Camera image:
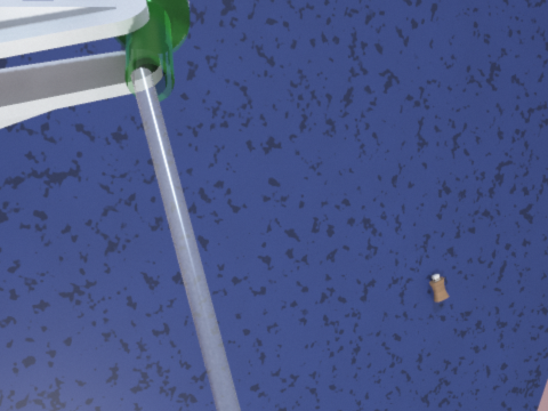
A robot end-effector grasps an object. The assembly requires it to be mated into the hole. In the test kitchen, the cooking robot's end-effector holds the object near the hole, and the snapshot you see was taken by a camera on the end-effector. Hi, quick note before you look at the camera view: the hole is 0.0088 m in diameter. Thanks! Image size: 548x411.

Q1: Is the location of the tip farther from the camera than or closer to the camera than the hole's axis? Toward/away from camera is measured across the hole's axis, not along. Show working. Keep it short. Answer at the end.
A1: Tip at (141, 75), hole at (150, 80)
Gap along the axis ≈ 4.2 mm
Pushed straight in, it lands at (141, 66)
Its miss has a component of 13.1 px closer to the camera
Scale that way ≈ 3.86 px/mm
Offset = 13.1 / 3.86 = 3.4 mm
=> closer
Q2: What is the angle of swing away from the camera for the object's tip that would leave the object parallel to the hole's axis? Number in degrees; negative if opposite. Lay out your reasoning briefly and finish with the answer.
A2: If it were straight, the object would be seen about 28° from end-on
It's seen about 52° from end-on
Its rear end leans 52 - 28 = 24° farther from the camera, so its tip points closer to the camera
=> +24
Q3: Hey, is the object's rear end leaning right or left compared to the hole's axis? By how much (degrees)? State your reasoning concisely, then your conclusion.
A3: Tip at (141, 75)
50 mm back along its center line: (189, 261)
If it were straight, that would be at (141, 207)
The difference has a component of 50.6 px right
At about 4.75 px/mm, that's 50.6 / 4.75 = 10.7 mm
Its rear end leans asin(10.7 / 50) = 12° that way, so its tip points left
=> 12° right
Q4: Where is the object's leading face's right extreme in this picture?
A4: (151, 74)
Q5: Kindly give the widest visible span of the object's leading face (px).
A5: 21
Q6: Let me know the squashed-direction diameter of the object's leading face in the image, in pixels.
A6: 14
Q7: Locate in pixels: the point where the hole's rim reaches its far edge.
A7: (150, 96)
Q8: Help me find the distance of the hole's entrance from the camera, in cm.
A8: 15.9 cm
